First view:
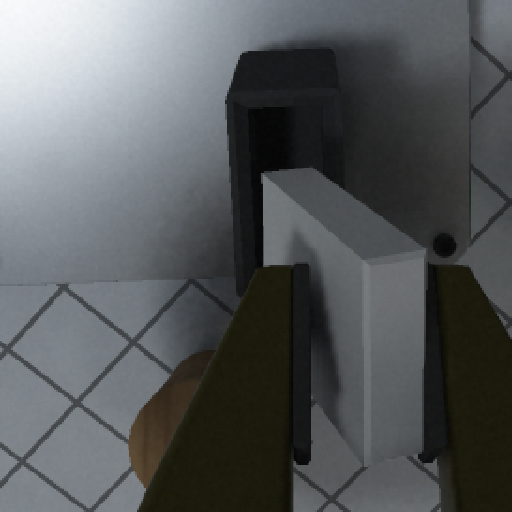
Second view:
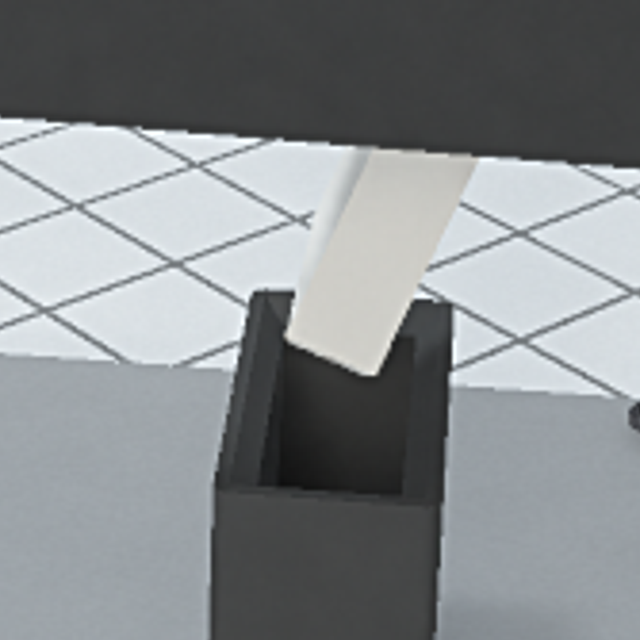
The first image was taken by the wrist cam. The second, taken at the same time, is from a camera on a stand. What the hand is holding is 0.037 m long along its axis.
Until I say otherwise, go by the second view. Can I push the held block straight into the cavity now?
Not yet. Tilt the held block's tail end 21 degrees left, pivoting on its leading end. Move the held block 4 mm away from the camera. Then guide it straight in.
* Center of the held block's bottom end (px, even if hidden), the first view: [287, 248]
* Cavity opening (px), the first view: [288, 196]
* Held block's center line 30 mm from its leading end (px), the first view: [371, 335]
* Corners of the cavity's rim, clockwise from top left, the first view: [246, 111], [321, 108], [327, 277], [255, 280]
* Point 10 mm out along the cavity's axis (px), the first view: [286, 220]
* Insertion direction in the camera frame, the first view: [-0.01, -0.20, 0.98]
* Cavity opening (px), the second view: [340, 390]
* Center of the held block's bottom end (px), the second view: [341, 297]
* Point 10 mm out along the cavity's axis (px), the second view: [345, 284]
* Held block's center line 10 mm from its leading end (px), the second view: [389, 194]
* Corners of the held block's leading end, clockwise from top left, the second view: [318, 224], [387, 254], [365, 375], [290, 342]
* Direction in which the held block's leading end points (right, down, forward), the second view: [-0.39, 0.88, 0.27]
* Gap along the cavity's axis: 11 mm
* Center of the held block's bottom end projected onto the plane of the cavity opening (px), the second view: [335, 414]
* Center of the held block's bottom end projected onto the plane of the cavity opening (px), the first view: [288, 220]
